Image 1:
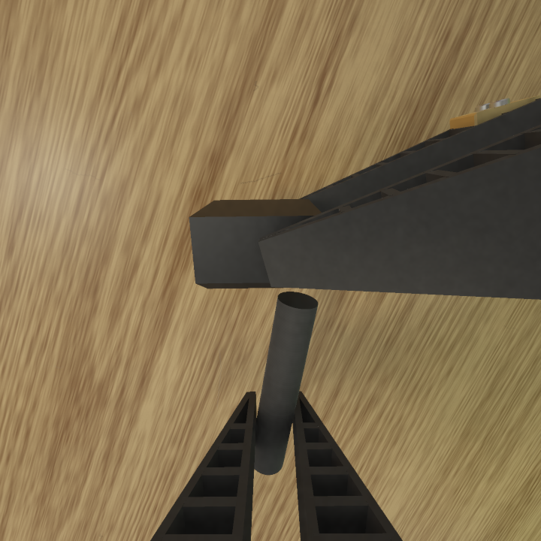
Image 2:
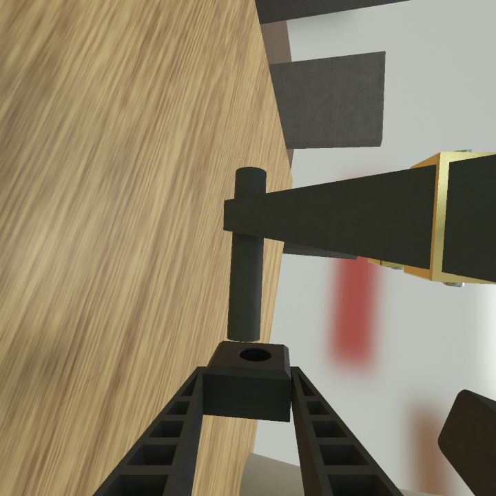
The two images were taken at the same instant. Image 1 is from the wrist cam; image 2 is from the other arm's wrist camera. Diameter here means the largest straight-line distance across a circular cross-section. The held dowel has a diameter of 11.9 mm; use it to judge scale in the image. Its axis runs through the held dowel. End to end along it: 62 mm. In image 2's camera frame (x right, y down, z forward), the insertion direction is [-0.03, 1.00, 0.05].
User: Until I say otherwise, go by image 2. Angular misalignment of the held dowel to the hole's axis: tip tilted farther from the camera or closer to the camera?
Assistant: closer

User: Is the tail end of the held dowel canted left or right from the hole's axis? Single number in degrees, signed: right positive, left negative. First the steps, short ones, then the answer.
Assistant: Tip at (243, 338)
50 mm back along its center line: (249, 202)
If it were straight, that would be at (246, 198)
The difference has a component of 2.5 px right
At about 2.74 px/mm, that's 2.5 / 2.74 = 0.9 mm
Its tail end leans asin(0.9 / 50) = 1° that way, so its tip points left
So: 1

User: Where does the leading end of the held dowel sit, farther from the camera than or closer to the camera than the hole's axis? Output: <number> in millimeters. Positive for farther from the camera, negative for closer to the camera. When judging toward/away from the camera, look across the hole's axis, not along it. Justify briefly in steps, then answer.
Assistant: Image 2: tip at (243, 338), hole at (255, 354)
Image 1: tip at (297, 299), hole at (259, 272)
Let g be the gap along the axis, d the offset away from image 2's camera, and s the offset to the right in image 2
s ≈ -4.7 mm
In image 2 it looks 5.1 mm out along the axis: 0.92 g + 0.39 d + 0.01 s = 5.1
In image 1 it looks 10.8 mm across the axis (right is positive): -0.99 d - 0.13 s = 10.8
Solving: g = 10.0 mm, d = -10.3 mm
So: -10.3
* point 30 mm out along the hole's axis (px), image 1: (262, 366)
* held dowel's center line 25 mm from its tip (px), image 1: (283, 371)
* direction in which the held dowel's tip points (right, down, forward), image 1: [0.15, -0.94, -0.32]
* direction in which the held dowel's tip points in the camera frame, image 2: [-0.05, 0.99, -0.11]
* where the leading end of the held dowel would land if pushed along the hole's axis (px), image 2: (242, 365)
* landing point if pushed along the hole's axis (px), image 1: (298, 267)

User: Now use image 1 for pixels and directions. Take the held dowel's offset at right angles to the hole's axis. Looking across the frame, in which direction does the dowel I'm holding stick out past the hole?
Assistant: To the right.
